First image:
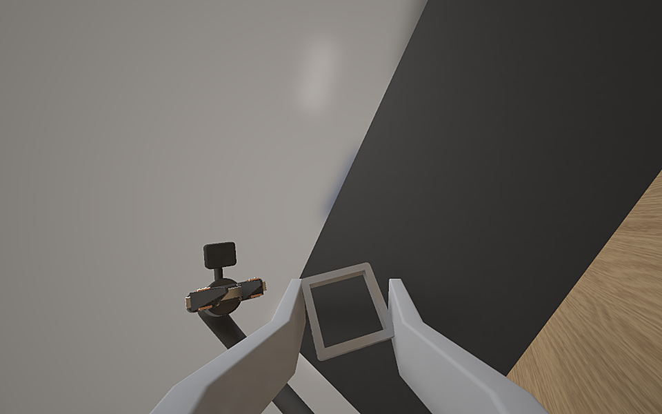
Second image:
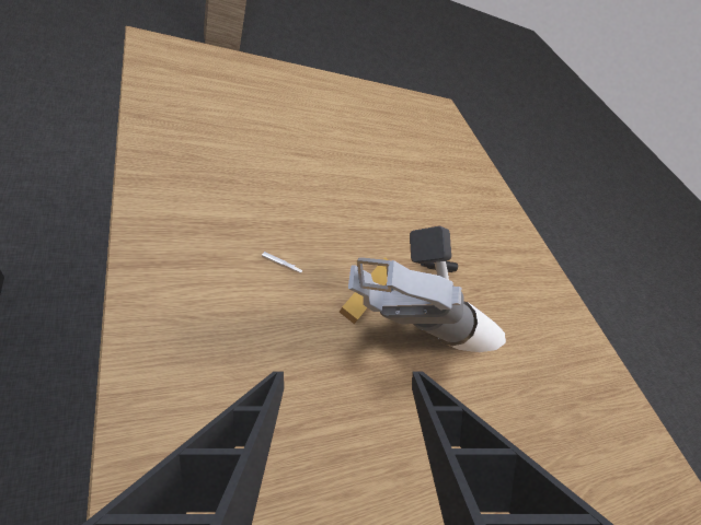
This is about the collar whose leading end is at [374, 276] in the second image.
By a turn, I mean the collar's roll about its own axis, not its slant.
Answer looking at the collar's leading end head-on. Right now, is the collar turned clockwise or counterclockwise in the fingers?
clockwise
